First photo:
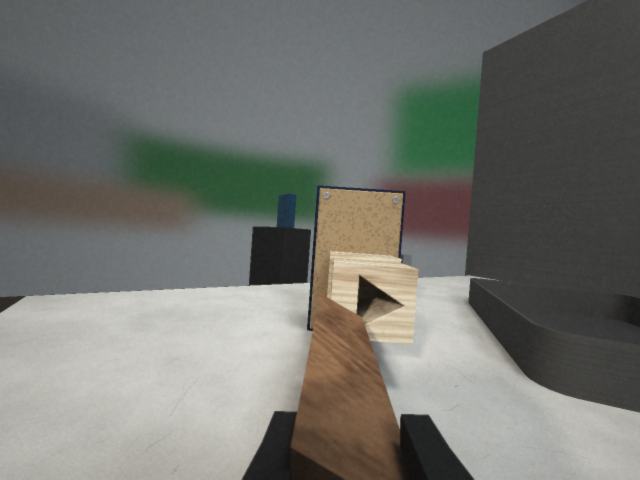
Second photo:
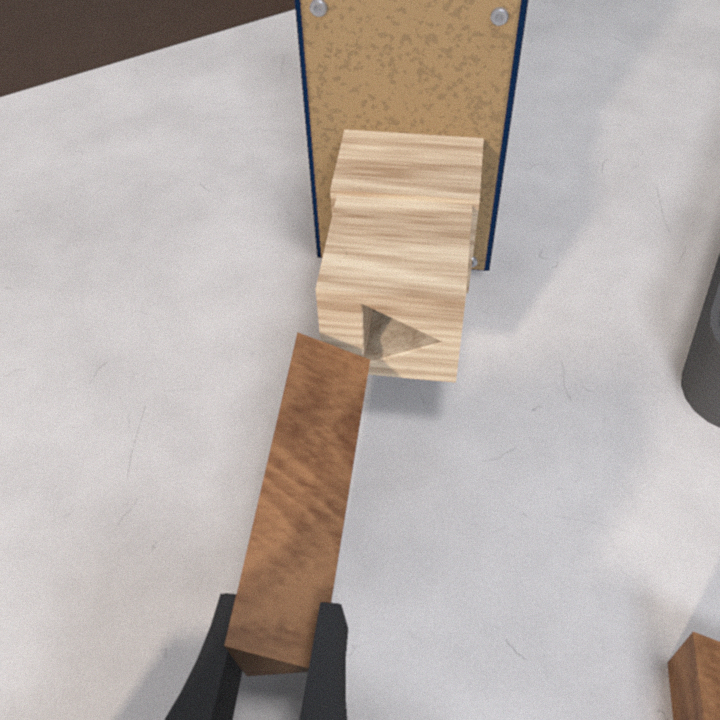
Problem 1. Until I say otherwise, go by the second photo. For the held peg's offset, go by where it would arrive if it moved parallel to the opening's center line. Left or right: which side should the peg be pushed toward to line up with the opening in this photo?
right

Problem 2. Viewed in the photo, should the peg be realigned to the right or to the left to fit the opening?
Right

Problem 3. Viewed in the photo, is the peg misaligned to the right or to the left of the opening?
Left

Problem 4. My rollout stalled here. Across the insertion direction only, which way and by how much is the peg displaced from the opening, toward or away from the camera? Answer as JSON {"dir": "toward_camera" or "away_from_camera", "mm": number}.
{"dir": "away_from_camera", "mm": 9.8}

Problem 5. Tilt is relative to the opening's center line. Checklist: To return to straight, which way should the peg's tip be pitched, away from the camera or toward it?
The tip should be pitched 2° away from the camera.

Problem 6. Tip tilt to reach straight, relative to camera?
2° away from the camera.

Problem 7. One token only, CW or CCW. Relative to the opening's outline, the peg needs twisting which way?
CW

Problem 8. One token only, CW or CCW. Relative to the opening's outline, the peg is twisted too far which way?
CCW
